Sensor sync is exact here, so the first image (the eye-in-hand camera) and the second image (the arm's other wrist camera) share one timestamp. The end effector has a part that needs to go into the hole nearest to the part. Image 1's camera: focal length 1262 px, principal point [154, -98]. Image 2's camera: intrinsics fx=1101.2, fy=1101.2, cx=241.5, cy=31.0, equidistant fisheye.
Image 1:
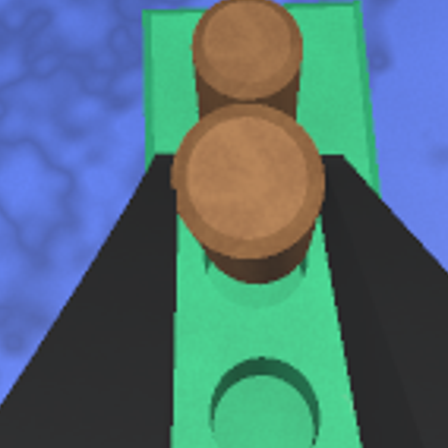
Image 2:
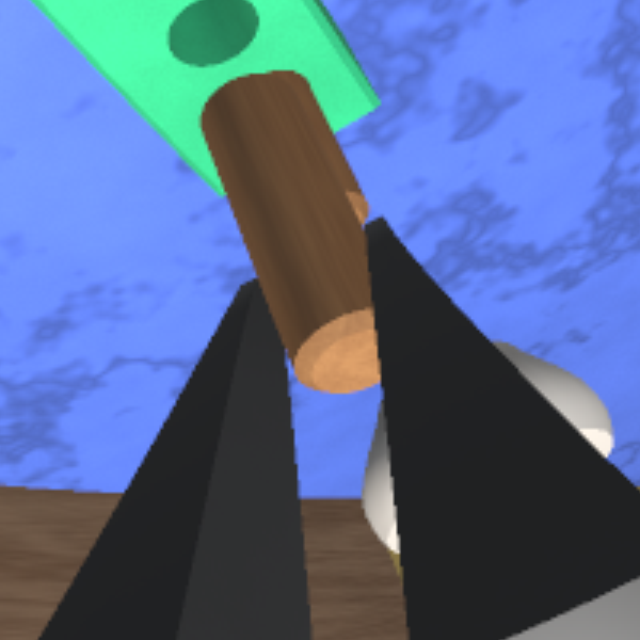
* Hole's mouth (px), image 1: [255, 254]
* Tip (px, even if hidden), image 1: [256, 226]
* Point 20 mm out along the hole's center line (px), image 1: [256, 227]
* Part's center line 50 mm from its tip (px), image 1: [248, 187]
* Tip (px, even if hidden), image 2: [246, 107]
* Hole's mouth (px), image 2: [213, 31]
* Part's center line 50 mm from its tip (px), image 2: [338, 315]
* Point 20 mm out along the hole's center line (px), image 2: [245, 103]
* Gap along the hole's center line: 21.0 mm
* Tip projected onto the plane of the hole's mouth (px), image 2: [213, 30]
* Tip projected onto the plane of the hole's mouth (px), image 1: [255, 254]
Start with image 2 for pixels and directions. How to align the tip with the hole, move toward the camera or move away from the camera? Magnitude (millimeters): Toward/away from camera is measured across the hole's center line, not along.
Away, 0.1 mm
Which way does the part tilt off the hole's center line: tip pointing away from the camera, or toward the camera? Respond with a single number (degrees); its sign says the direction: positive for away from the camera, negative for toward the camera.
7.8
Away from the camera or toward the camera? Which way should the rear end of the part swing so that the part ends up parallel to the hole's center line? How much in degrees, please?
Away, 7.8°
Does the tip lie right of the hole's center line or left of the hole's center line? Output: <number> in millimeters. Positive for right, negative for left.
0.0
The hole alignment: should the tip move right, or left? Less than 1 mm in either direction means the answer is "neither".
neither
